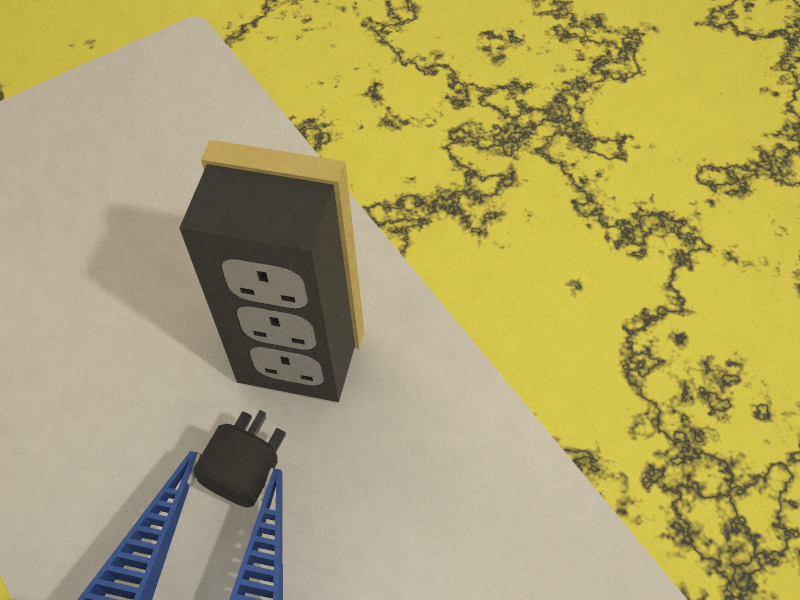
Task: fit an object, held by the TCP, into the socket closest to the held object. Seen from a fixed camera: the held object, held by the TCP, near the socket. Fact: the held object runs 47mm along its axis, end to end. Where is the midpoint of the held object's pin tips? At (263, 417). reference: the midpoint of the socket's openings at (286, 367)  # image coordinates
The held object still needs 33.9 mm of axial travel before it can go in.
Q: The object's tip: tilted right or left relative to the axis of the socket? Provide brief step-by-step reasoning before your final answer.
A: Tip at (263, 417)
30 mm back along its center line: (237, 463)
If it were straight, that would be at (247, 466)
The difference has a component of 10.6 px left
At about 1.83 px/mm, that's 10.6 / 1.83 = 5.8 mm
Its rear end leans asin(5.8 / 30) = 11° that way, so its tip points right
=> right
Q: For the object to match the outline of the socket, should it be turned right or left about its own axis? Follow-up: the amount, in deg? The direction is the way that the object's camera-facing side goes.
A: left, 9 degrees
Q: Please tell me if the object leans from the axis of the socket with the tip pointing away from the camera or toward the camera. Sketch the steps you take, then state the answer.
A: If it were straight, the object would be seen about 68° from end-on
It's seen about 76° from end-on
Its rear end leans 76 - 68 = 8° away from the camera, so its tip points toward the camera
=> toward
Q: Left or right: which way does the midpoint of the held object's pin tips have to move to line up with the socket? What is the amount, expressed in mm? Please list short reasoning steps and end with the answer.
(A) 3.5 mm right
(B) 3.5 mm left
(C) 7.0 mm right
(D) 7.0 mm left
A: Tip at (263, 417), socket at (286, 367)
Gap along the axis ≈ 33.9 mm
Pushed straight in, it lands at (280, 365)
Its miss has a component of 6.0 px left
Scale that way ≈ 1.72 px/mm
Offset = 6.0 / 1.72 = 3.5 mm
=> A
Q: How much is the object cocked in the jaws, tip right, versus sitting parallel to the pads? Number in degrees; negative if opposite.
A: 13
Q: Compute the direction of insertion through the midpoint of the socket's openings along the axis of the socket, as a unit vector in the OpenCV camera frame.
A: [0.22, -0.83, 0.51]
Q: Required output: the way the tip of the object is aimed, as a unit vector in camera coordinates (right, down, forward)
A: [0.43, -0.81, 0.41]
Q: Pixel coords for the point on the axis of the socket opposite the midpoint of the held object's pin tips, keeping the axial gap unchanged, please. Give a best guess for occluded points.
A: (269, 418)
